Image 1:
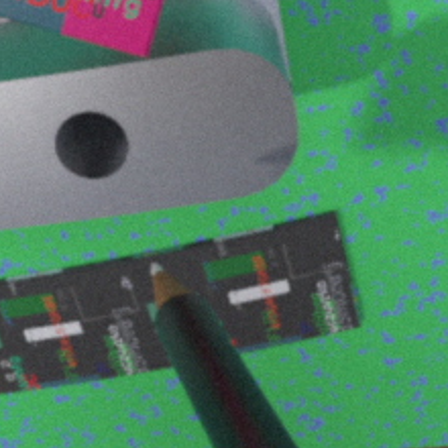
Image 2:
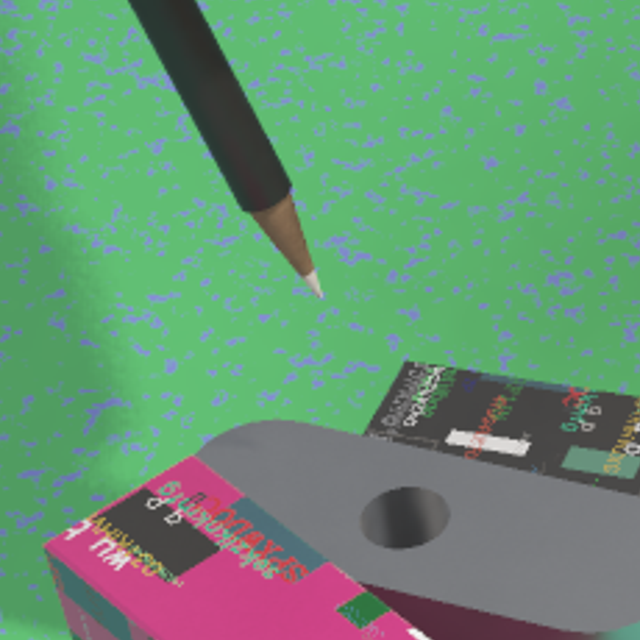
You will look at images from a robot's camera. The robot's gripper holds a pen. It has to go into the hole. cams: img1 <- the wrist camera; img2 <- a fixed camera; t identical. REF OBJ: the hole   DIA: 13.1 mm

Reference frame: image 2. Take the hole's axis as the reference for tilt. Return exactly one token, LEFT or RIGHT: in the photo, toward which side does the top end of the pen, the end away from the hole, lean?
LEFT

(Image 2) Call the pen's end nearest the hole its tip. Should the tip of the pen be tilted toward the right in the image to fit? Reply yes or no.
no

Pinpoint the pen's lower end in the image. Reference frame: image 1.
(153,264)

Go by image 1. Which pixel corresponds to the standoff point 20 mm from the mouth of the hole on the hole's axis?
(78,196)

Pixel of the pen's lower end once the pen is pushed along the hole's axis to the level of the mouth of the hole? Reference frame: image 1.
(162,172)

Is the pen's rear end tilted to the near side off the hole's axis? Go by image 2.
No

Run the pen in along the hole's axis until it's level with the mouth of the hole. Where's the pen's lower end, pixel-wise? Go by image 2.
(356,470)

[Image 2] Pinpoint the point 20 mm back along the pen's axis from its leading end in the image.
(257,178)

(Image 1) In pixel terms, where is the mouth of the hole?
(91,145)

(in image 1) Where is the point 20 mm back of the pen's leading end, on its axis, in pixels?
(188,328)

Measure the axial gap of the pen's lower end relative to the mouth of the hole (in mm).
32 mm

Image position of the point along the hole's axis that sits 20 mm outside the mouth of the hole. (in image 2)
(383,411)

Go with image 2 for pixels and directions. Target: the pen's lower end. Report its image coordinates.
(319,296)

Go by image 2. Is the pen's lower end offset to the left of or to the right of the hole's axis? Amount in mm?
Left, 5 mm

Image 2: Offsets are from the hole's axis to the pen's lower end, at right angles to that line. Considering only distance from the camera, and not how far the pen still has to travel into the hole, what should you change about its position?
Move it closer to the camera

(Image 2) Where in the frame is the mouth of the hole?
(404,517)

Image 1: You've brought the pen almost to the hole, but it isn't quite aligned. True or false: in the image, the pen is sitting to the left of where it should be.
False

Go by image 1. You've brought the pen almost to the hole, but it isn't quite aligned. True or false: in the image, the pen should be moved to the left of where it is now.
True

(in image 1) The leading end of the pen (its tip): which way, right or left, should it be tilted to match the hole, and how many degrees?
Right, 14°

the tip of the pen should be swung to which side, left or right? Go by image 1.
right
